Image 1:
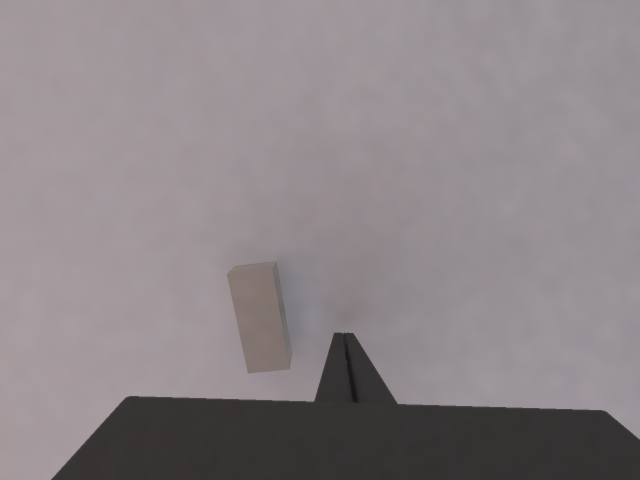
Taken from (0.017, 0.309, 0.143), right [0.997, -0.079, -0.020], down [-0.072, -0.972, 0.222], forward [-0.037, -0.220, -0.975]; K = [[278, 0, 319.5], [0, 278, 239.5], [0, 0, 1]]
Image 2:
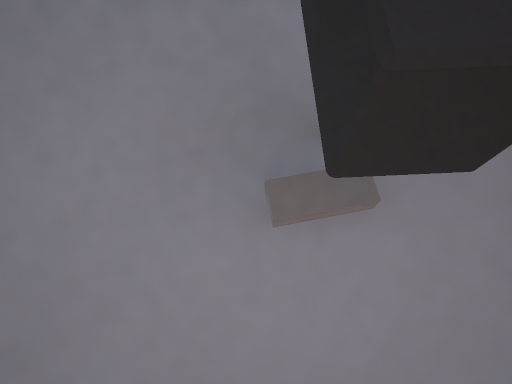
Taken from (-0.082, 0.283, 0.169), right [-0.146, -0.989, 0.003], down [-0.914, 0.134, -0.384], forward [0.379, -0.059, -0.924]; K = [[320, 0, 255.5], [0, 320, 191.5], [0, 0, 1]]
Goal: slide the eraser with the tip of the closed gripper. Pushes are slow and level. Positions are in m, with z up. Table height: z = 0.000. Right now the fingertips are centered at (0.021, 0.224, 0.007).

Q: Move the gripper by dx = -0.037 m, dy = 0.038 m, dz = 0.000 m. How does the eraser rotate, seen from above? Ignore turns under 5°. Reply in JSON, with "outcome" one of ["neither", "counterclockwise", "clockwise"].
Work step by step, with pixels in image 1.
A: The push goes from (343, 336) to (267, 274).
In image 1, it goes mostly left.
The center of mass is at (262, 317).
The push's line passes above the center of mass.
Pushing left, above the center of mass, turns it counterclockwise.
Answer: {"outcome": "counterclockwise"}

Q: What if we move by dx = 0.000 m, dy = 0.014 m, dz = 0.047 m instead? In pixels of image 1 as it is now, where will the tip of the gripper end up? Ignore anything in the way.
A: (349, 375)

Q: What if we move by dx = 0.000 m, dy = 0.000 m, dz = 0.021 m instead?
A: (346, 362)
